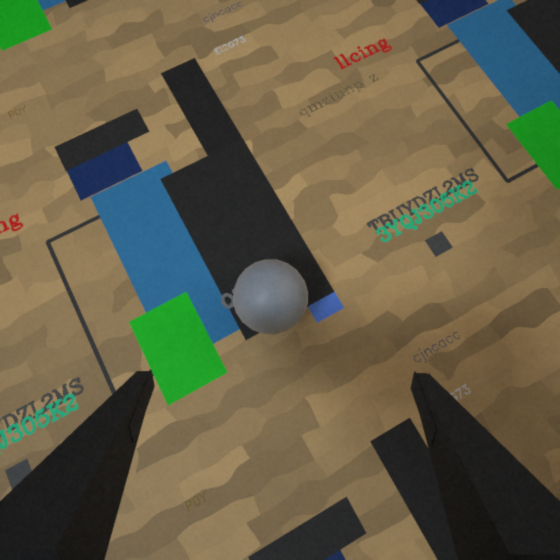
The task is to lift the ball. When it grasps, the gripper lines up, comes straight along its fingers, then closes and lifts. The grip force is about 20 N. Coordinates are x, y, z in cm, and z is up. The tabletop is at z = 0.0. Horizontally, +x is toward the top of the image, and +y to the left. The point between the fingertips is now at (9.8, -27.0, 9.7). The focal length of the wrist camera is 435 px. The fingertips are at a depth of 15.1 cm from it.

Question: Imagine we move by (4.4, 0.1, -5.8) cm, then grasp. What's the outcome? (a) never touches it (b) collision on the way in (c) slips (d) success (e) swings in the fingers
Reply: c
